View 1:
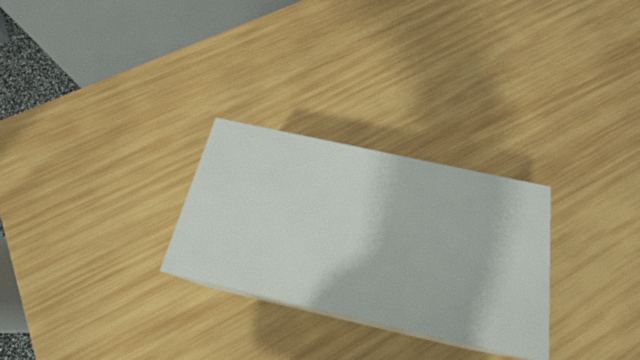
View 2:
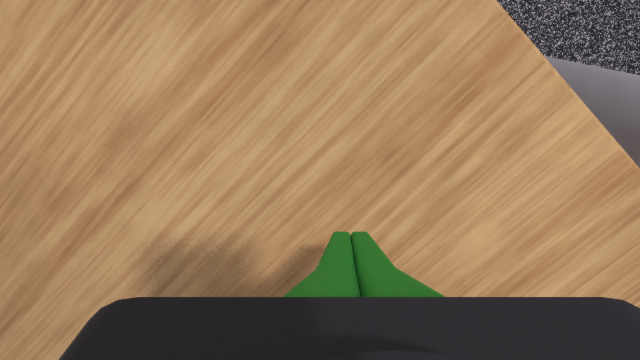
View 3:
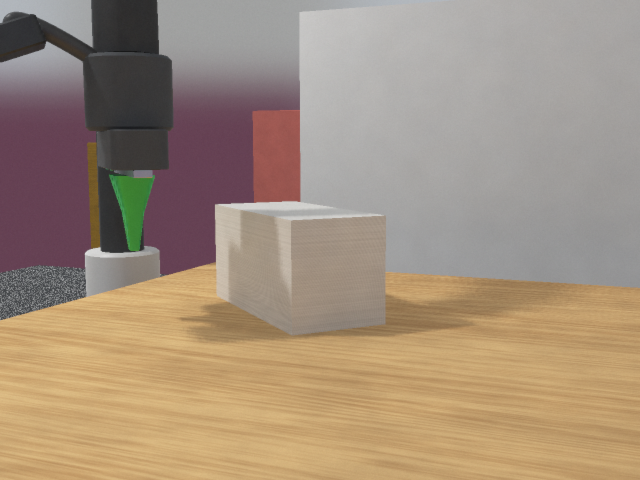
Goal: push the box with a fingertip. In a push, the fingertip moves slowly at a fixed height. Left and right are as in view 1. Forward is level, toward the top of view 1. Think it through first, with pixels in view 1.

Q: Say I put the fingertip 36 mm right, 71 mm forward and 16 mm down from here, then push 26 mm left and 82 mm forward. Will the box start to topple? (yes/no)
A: Center of mass: (355, 244)
Path: (326, 350) to (284, 209)
The push is 44 mm up, and the edge of the base is 50 mm past the center of mass.
Tipping takes table friction over about 1.1, and most tables have less.
Answer: no
